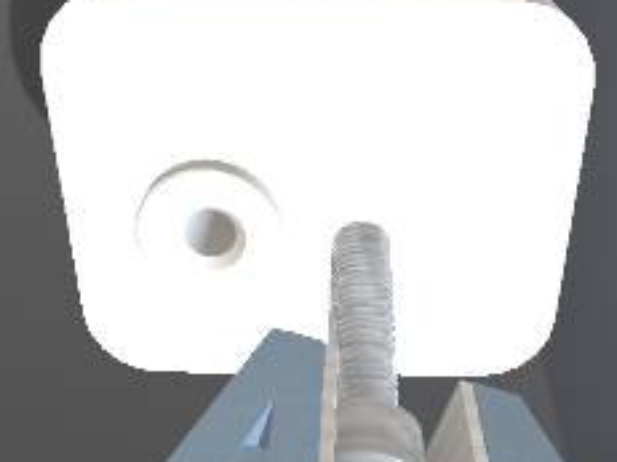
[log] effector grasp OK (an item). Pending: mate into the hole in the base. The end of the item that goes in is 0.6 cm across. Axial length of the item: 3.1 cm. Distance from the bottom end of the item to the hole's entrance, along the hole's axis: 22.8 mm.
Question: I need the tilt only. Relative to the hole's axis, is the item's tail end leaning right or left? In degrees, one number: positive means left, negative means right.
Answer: -2
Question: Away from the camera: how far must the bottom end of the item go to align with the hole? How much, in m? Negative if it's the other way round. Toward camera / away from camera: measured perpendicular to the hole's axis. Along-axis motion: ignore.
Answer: 0.0152
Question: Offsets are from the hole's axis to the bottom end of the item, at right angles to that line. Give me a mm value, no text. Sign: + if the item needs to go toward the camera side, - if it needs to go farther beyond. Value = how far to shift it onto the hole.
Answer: -15.2
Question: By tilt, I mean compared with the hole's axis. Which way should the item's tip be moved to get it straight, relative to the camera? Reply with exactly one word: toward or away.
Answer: away
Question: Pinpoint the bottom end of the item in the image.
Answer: [361, 243]
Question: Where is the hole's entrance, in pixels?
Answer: [207, 237]
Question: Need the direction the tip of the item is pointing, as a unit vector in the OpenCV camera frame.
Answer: [-0.02, -0.63, 0.78]
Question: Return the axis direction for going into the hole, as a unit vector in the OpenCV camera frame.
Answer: [-0.03, -0.50, 0.86]
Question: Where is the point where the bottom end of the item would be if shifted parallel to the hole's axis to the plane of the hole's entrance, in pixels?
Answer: [360, 158]
